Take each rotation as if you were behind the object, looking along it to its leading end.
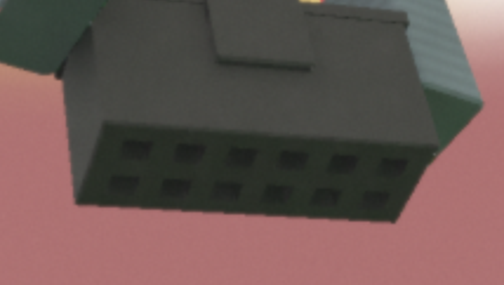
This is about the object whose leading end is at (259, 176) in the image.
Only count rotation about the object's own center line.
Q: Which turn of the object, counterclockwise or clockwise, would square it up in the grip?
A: counterclockwise
